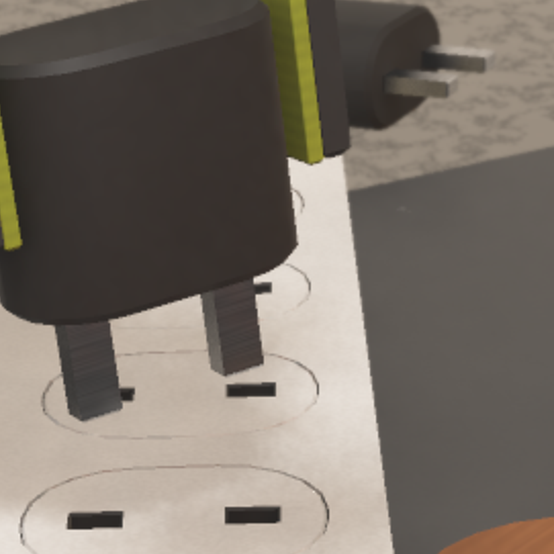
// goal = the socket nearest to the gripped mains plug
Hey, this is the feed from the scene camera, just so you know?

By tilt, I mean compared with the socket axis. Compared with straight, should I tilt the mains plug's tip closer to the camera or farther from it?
Farther from the camera.
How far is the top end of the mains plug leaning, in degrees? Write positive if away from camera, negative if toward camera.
+2.0°
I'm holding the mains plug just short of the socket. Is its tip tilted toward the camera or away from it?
Toward the camera.
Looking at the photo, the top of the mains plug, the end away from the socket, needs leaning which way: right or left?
right
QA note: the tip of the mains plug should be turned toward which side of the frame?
Left
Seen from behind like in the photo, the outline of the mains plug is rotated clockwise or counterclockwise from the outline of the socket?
counterclockwise
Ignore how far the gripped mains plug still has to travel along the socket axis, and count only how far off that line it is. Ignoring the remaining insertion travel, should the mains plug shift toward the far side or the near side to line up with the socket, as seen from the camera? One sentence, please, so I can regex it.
It should shift toward the near side.
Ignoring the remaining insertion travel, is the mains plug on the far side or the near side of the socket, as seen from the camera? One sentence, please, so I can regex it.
It is on the far side.
